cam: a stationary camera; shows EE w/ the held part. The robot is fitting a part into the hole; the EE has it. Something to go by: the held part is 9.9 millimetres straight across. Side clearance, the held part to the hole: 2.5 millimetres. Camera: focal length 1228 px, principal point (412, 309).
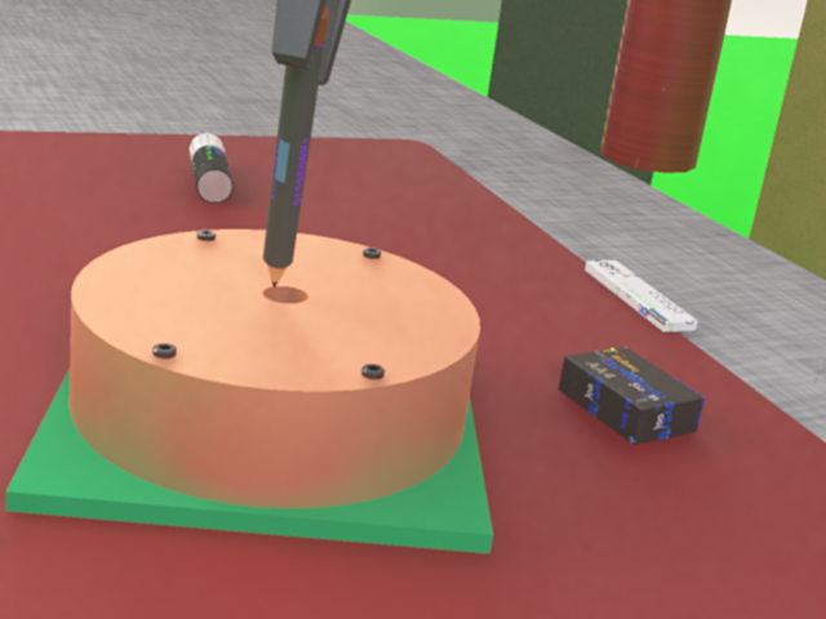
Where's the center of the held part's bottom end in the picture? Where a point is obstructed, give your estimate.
(274, 286)
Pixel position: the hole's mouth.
(285, 294)
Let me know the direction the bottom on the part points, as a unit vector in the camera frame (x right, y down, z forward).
[-0.17, 0.70, 0.69]
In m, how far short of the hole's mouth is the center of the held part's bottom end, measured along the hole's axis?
0.002 m
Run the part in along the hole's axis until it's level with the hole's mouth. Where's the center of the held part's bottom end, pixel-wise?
(273, 291)
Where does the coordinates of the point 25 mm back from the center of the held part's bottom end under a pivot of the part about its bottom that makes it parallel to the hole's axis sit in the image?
(280, 214)
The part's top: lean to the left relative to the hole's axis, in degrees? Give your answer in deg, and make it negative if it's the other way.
-2
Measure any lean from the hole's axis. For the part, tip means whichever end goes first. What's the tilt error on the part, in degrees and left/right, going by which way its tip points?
2° left
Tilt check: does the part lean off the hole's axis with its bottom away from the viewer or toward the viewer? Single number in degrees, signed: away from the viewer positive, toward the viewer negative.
22
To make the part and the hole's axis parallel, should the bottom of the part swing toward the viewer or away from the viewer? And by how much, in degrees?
22 degrees toward
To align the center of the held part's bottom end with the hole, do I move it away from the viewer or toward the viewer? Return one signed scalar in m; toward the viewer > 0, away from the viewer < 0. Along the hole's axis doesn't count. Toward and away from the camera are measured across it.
0.002
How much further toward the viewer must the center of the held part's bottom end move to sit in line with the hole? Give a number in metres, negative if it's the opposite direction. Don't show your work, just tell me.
0.002
